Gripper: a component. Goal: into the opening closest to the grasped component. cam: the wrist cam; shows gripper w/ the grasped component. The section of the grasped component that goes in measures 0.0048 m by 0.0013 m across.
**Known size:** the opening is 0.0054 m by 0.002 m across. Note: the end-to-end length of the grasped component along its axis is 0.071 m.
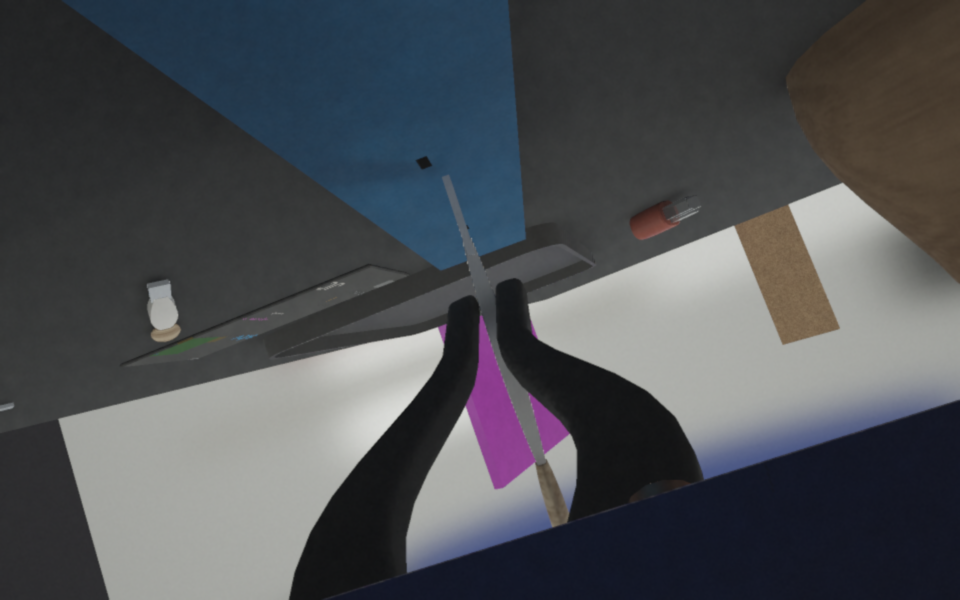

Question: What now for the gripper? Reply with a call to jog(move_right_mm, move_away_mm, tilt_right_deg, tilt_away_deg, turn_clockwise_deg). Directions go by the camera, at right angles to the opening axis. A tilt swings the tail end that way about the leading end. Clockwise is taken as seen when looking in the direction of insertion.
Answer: jog(-2.6, -5.0, 1, -1, -4)
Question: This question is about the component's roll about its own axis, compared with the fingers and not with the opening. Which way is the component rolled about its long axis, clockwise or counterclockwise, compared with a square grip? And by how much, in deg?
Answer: clockwise, 11 degrees
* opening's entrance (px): [424, 163]
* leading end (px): [446, 179]
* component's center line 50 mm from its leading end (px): [538, 455]
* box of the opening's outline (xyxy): [415, 155, 432, 169]
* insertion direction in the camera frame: [-0.34, -0.94, 0.09]
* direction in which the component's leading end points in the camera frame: [-0.32, -0.95, 0.07]
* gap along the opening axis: 0.23 cm
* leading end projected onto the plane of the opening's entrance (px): [442, 167]
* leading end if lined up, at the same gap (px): [428, 175]
